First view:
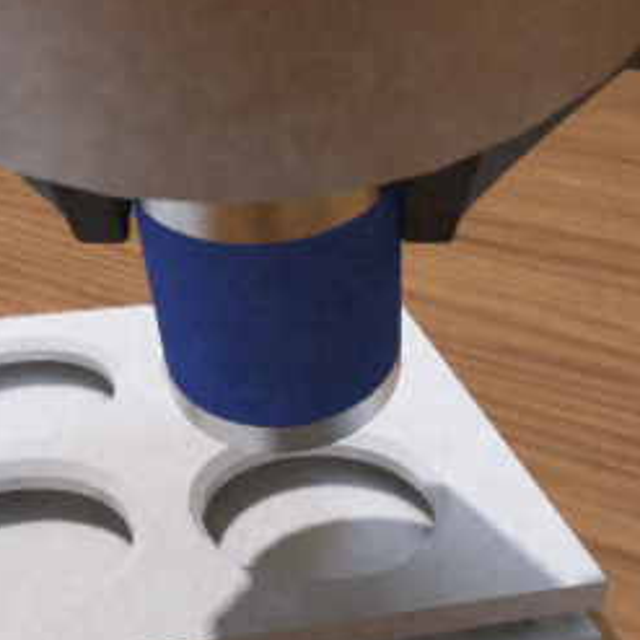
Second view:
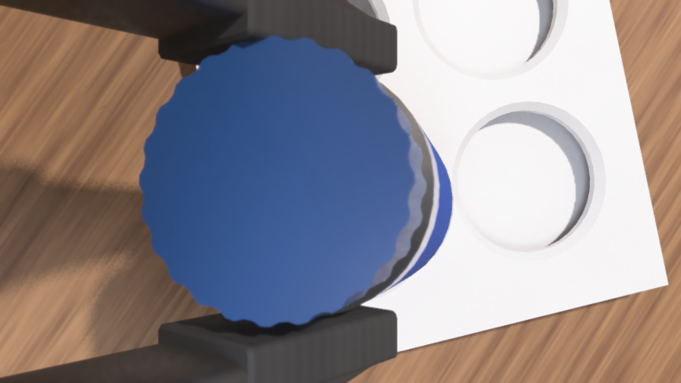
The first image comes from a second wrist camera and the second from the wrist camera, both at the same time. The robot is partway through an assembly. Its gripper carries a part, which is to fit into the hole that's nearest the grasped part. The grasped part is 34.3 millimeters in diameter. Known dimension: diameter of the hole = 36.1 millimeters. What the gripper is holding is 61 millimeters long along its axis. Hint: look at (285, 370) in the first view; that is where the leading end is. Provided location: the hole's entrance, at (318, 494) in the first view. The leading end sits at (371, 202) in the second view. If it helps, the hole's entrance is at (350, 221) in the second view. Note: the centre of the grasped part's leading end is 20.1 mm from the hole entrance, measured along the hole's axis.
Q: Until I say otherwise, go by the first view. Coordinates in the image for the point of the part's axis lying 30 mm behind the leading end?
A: (269, 213)
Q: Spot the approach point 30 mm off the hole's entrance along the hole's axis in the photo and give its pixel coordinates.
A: (319, 316)
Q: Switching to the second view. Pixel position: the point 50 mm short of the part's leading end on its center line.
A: (298, 186)
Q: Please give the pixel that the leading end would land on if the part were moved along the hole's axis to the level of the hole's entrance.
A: (359, 201)
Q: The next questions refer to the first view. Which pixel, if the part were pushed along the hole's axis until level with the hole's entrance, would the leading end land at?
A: (286, 486)
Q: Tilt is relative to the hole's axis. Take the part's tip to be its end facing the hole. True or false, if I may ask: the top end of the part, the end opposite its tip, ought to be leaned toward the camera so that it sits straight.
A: False
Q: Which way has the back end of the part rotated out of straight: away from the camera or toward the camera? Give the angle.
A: Toward the camera, 19°
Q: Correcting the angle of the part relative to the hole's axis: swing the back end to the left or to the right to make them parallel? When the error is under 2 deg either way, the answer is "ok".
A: Right
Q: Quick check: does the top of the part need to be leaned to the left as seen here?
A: No.
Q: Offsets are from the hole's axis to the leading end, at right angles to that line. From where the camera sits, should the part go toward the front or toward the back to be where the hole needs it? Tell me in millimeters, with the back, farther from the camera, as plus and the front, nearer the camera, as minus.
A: -2.2 mm
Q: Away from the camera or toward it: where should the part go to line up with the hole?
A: Toward it
